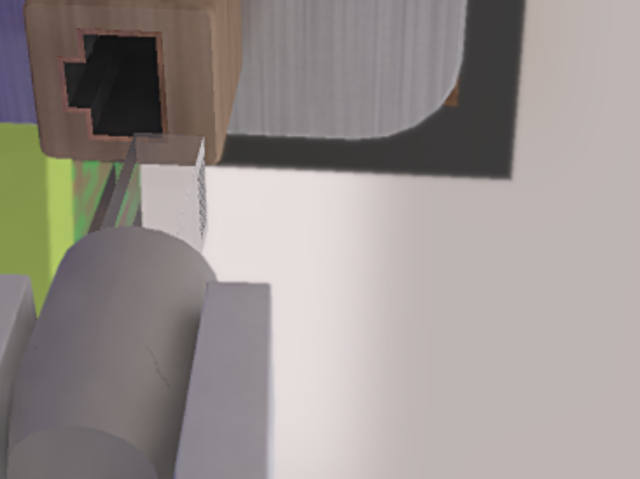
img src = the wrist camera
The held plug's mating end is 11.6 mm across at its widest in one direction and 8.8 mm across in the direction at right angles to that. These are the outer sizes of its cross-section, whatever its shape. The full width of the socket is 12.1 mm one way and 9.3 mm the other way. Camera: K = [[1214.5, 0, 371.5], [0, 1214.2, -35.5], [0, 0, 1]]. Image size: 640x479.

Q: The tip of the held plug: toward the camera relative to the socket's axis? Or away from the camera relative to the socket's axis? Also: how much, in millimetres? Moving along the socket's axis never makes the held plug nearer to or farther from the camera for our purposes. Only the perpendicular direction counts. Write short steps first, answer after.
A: Tip at (172, 180), socket at (123, 87)
Gap along the axis ≈ 5.0 mm
Pushed straight in, it lands at (181, 149)
Its miss has a component of 42.6 px away from the camera
Scale that way ≈ 8.01 px/mm
Offset = 42.6 / 8.01 = 5.3 mm
Answer: 5.3 mm away

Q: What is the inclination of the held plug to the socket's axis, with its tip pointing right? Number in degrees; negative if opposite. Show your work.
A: Tip at (172, 180)
30 mm back along its center line: (99, 431)
If it were straight, that would be at (101, 431)
The difference has a component of 2.7 px left
At about 13.2 px/mm, that's 2.7 / 13.2 = 0.2 mm
Its rear end leans asin(0.2 / 30) = 0° that way
Answer: 0
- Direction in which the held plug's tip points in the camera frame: [0.04, -0.48, 0.88]
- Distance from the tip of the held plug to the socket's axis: 9.1 mm
